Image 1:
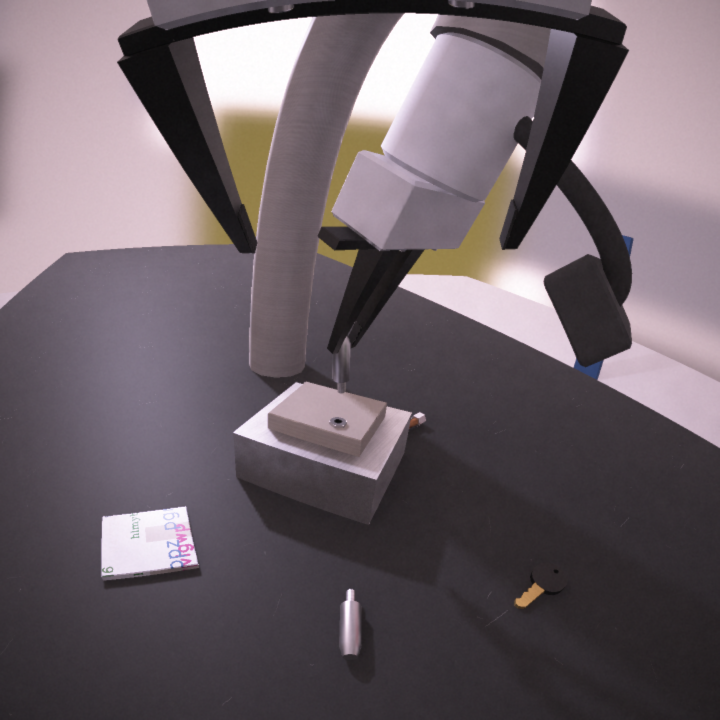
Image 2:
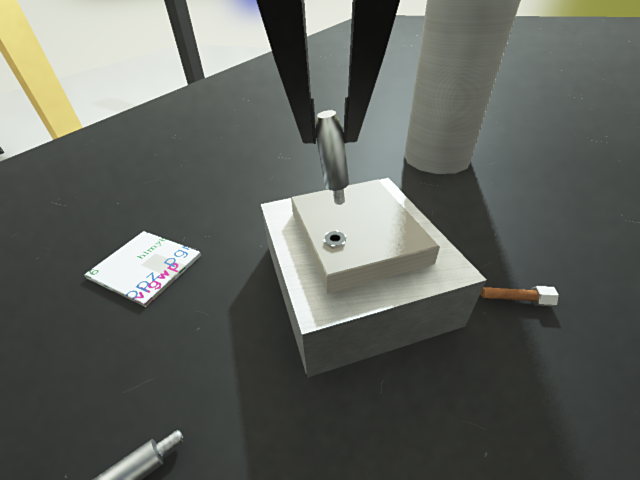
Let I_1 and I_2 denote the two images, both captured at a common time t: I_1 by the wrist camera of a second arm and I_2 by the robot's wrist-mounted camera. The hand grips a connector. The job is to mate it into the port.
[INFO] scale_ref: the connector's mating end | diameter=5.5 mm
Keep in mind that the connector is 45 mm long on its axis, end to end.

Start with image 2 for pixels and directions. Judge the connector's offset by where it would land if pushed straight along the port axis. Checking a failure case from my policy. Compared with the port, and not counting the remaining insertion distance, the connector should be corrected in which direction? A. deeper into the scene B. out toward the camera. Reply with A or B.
B

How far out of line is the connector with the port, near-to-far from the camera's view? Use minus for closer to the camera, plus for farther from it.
+1.6 mm

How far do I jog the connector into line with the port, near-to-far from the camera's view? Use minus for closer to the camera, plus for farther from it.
-1.6 mm

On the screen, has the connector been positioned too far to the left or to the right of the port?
It has been positioned too far to the right.

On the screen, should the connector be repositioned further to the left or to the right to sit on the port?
It should be repositioned further to the left.

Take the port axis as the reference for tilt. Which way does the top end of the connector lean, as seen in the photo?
Left

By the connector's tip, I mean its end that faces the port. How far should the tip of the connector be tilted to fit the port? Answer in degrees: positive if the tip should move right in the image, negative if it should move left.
-8°
